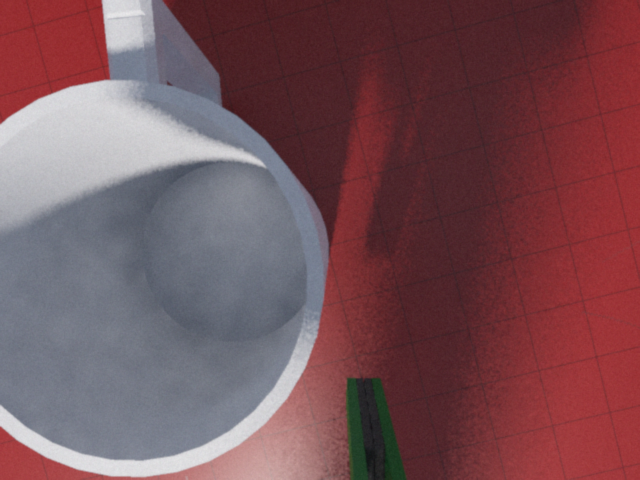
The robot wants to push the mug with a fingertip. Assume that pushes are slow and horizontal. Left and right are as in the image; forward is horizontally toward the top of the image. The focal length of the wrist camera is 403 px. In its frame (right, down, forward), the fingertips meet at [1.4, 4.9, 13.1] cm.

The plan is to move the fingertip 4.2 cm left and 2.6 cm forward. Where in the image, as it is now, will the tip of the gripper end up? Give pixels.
[235, 311]

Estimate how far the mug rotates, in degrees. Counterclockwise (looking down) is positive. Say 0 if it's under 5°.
-9

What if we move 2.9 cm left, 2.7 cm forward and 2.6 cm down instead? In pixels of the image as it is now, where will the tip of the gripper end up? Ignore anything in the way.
[283, 294]
